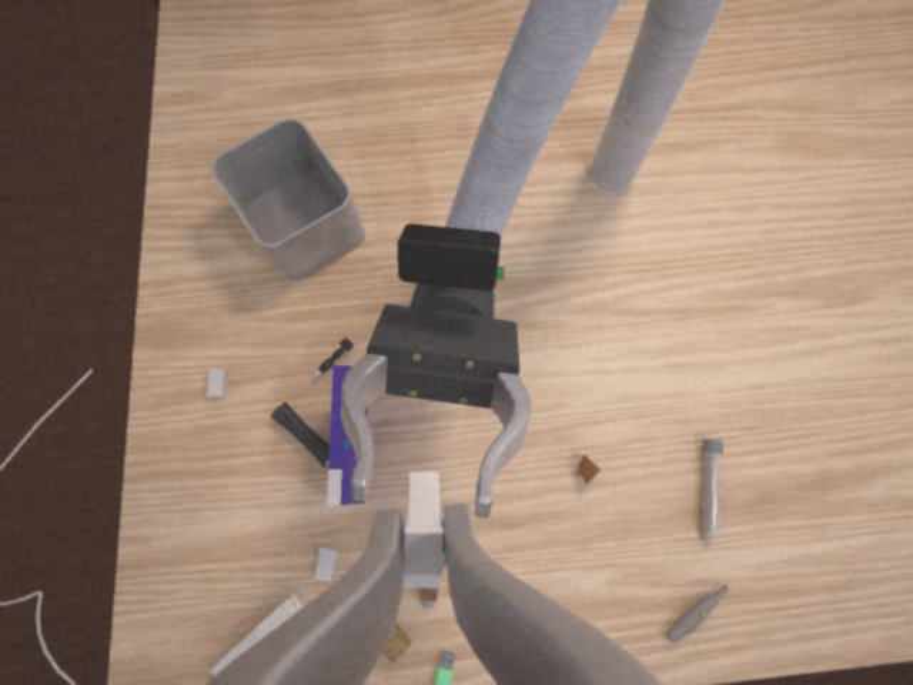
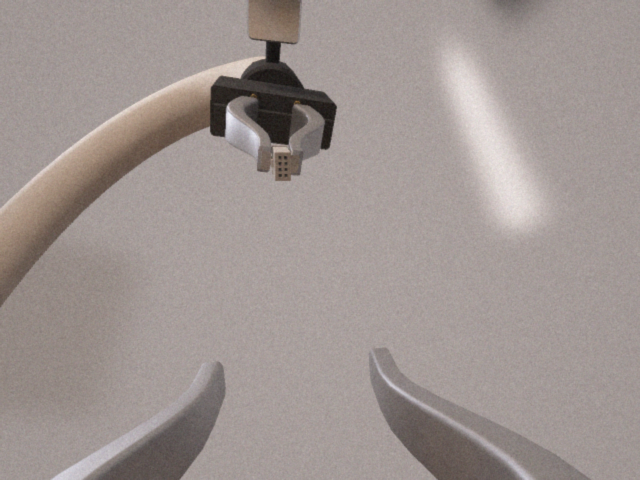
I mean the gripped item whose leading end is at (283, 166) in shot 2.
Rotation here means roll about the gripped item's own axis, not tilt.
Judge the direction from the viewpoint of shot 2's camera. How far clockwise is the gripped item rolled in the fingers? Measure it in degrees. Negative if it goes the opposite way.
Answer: -7
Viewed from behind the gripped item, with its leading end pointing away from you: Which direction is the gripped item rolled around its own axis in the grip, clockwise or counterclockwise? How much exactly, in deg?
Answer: clockwise, 7 degrees
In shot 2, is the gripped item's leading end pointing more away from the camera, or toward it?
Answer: toward
